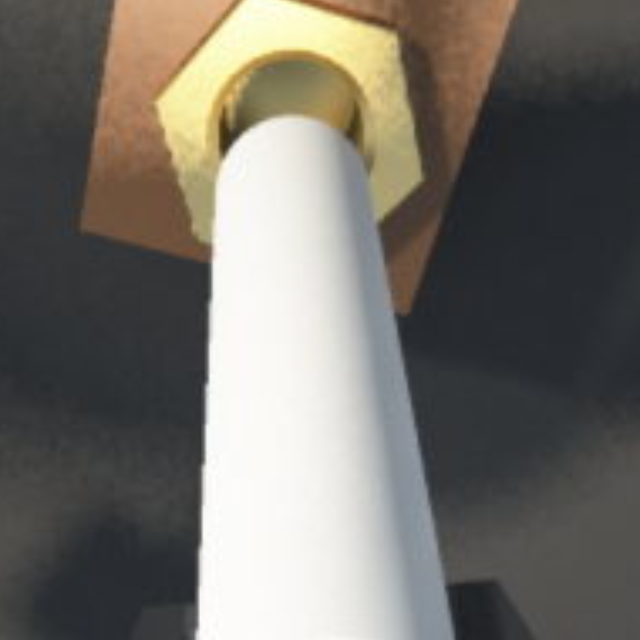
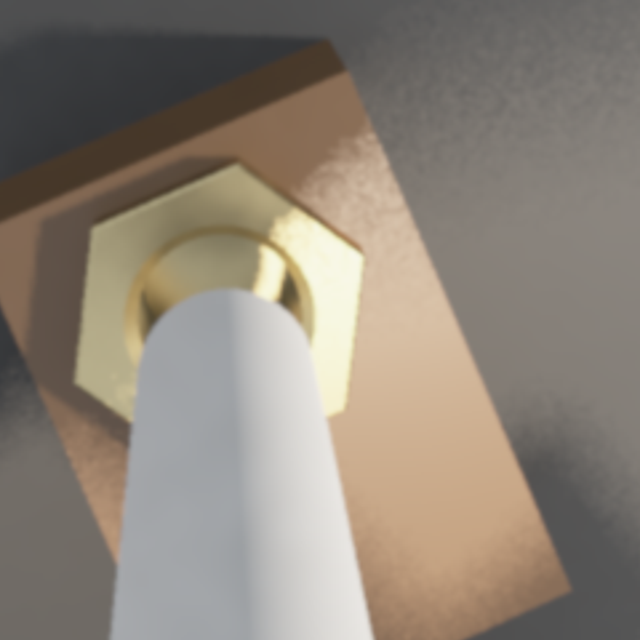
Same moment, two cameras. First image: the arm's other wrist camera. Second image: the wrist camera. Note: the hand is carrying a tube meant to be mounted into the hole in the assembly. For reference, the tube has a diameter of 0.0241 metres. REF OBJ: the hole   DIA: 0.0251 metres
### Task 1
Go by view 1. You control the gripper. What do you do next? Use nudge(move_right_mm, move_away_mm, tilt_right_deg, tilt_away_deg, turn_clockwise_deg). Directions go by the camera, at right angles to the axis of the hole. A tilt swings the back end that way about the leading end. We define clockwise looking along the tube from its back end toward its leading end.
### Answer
nudge(0.3, 0.0, 0, 0, 0)
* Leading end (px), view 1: (293, 198)
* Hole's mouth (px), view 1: (291, 143)
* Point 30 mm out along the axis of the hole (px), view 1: (296, 211)
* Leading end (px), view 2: (226, 376)
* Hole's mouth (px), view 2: (220, 320)
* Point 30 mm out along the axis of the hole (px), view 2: (225, 391)
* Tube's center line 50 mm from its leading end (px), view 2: (235, 541)
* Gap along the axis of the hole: 25 mm
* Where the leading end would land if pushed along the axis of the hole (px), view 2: (222, 318)
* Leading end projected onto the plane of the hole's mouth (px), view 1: (289, 143)
